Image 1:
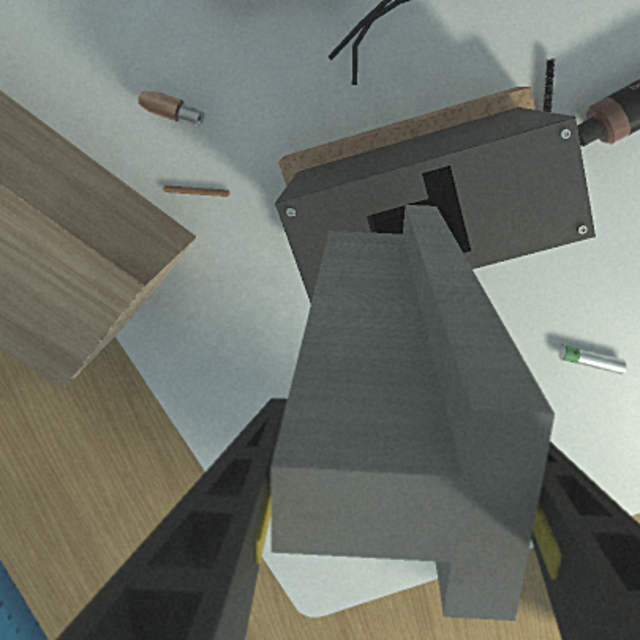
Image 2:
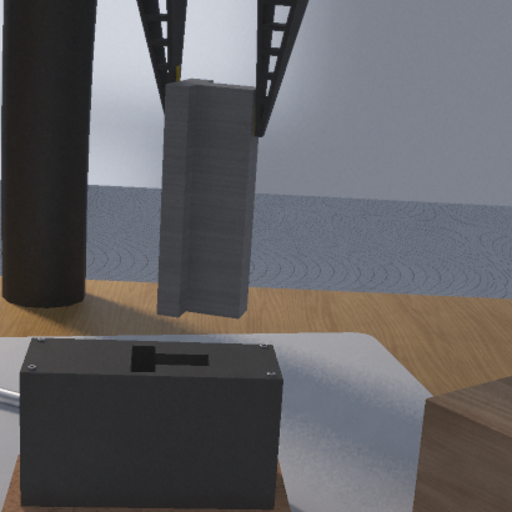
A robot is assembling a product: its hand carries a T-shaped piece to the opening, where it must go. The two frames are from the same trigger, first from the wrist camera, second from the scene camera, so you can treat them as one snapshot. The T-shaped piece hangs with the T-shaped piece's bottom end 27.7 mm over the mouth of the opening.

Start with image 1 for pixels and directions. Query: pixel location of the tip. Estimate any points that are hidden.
[379, 253]

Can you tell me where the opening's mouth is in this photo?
[416, 221]

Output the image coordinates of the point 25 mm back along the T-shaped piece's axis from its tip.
[382, 280]

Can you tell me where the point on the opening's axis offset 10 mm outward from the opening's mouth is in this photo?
[418, 228]

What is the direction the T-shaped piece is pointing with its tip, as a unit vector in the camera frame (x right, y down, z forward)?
[0.02, -0.27, 0.96]

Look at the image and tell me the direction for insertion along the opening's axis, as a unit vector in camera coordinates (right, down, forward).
[0.01, -0.27, 0.96]

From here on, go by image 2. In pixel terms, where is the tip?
[205, 309]

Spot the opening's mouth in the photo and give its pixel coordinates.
[170, 359]

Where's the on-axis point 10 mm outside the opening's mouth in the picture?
[170, 340]

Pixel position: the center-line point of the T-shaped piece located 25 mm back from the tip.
[208, 261]

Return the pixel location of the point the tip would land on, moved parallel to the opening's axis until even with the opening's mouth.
[203, 360]

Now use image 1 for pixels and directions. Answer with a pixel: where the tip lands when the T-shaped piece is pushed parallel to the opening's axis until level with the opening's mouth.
[377, 230]

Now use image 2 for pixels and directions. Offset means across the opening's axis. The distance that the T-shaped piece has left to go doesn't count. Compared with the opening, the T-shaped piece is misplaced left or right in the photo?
Right

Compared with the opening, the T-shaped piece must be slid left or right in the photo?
Left

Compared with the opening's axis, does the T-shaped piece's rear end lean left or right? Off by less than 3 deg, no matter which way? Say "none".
none

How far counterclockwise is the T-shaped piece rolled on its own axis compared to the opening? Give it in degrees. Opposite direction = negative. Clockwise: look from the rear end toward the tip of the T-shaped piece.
-19.4

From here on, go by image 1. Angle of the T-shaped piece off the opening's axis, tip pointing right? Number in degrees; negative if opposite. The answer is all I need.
+0.4
